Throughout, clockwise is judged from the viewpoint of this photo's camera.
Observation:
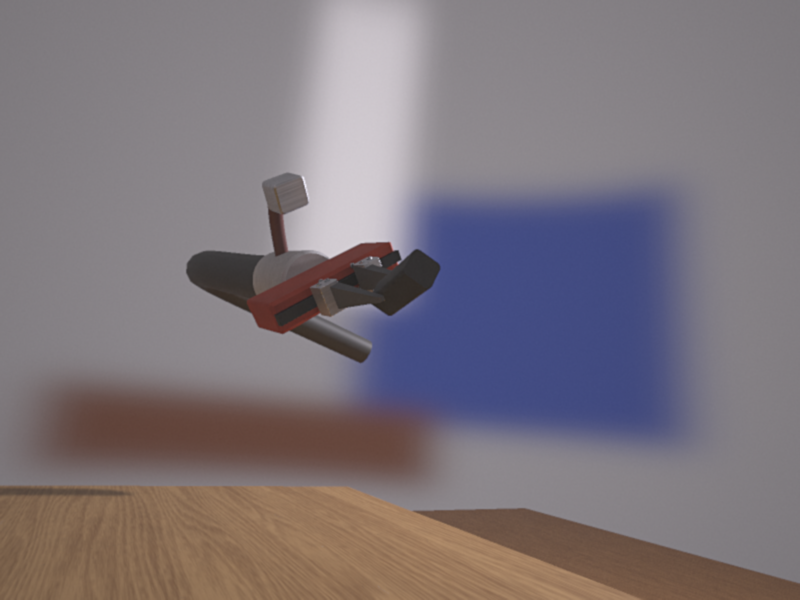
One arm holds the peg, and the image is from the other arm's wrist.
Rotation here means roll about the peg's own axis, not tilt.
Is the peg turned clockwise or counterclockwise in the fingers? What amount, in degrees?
counterclockwise, 26°
